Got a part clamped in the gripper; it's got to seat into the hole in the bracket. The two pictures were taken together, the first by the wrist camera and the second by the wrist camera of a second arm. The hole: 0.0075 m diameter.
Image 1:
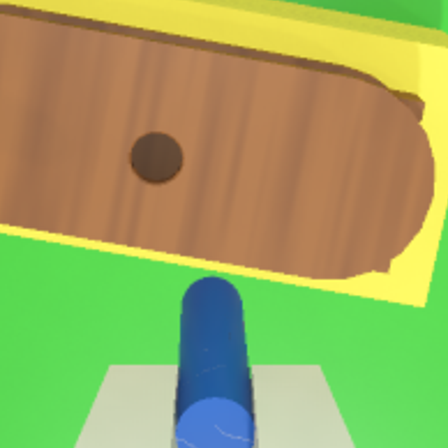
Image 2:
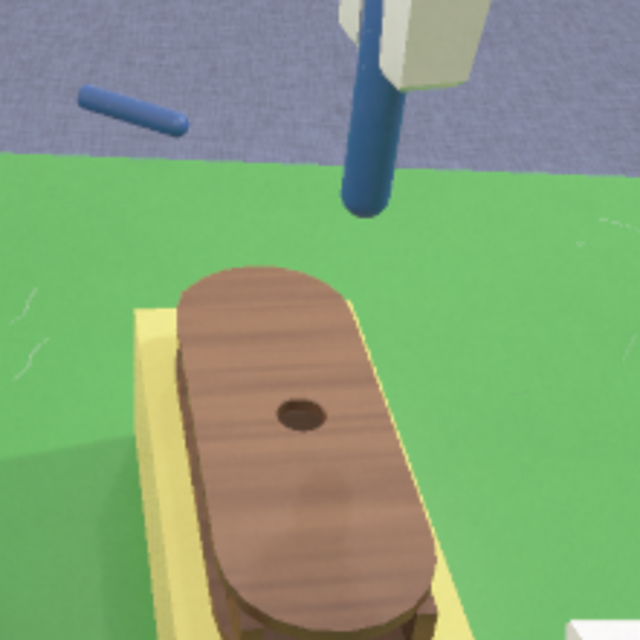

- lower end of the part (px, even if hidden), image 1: [211, 296]
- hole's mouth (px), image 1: [156, 158]
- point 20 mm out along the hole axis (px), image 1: [148, 194]
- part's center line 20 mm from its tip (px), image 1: [213, 367]
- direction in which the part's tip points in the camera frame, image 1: [-0.01, -0.18, 0.98]
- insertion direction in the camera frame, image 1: [0.00, -0.16, 0.99]
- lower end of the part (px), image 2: [362, 214]
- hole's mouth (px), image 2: [301, 413]
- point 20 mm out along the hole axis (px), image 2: [312, 307]
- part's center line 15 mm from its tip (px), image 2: [375, 120]
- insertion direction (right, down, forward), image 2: [-0.06, 0.80, 0.59]
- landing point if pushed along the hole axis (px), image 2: [342, 371]
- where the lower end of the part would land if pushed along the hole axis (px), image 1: [211, 227]

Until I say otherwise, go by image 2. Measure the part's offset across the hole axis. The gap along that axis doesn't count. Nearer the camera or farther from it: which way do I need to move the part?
Nearer the camera.

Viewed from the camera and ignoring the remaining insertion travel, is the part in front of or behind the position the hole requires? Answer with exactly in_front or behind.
behind
